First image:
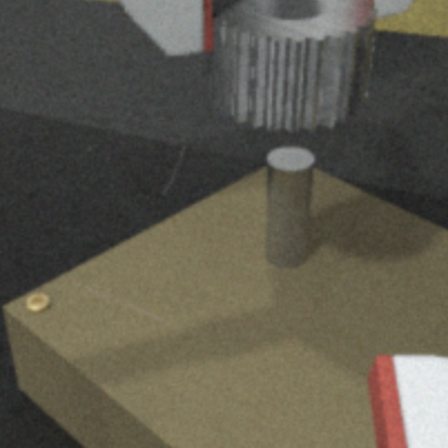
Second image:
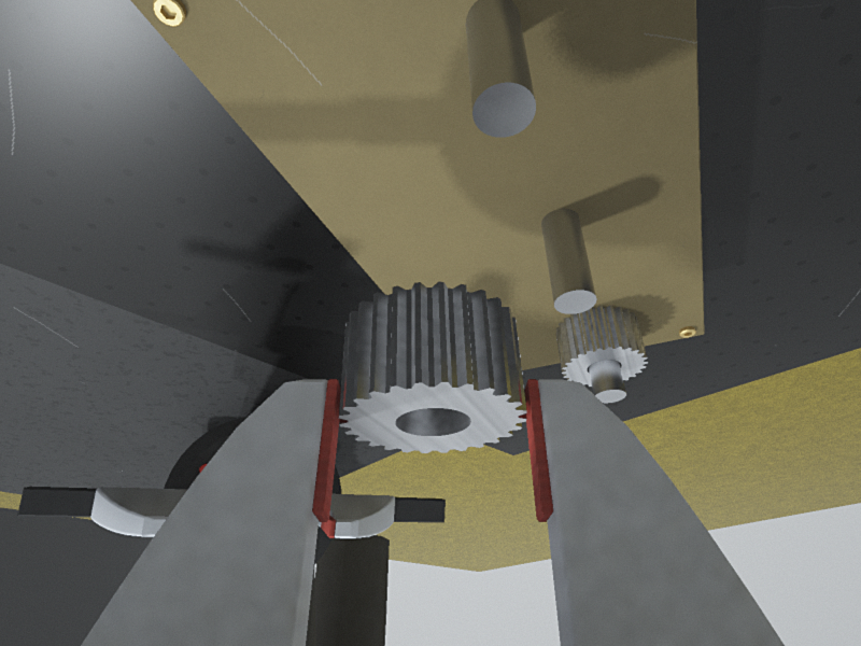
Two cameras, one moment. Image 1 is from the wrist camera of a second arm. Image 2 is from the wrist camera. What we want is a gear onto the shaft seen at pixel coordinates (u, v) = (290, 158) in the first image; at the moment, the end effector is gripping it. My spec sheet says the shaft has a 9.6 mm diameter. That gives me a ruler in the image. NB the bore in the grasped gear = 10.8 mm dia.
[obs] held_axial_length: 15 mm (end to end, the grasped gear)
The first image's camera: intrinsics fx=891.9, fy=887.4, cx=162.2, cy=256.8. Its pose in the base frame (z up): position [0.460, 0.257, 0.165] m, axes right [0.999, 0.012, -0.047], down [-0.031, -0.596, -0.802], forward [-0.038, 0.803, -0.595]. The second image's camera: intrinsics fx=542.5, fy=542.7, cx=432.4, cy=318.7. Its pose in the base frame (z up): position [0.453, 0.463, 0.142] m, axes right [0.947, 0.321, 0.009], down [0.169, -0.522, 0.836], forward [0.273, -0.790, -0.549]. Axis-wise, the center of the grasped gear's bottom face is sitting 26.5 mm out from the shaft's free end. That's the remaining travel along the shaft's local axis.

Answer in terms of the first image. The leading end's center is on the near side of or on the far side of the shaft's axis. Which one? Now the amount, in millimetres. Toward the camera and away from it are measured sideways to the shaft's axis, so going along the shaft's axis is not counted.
near side, 23.6 mm
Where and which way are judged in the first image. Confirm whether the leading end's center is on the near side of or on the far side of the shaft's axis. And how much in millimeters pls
near side, 23.6 mm
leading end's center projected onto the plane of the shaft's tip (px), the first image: (281, 222)
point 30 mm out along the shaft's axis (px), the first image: (296, 20)
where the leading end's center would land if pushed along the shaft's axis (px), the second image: (430, 209)
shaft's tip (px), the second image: (504, 111)
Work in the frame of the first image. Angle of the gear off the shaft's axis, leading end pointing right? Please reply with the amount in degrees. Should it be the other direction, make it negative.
-1
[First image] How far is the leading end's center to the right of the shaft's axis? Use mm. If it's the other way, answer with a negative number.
-1.3
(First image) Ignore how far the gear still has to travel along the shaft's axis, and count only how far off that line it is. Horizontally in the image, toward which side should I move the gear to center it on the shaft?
The right.
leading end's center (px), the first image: (286, 93)
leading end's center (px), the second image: (431, 331)
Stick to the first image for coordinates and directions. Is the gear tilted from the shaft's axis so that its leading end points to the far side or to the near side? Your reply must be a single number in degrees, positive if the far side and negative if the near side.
1
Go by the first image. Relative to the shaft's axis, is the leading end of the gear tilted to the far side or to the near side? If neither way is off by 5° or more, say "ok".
ok
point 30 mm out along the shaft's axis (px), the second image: (524, 265)
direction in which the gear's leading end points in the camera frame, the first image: [0.03, 0.80, 0.61]
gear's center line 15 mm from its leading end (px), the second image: (433, 422)
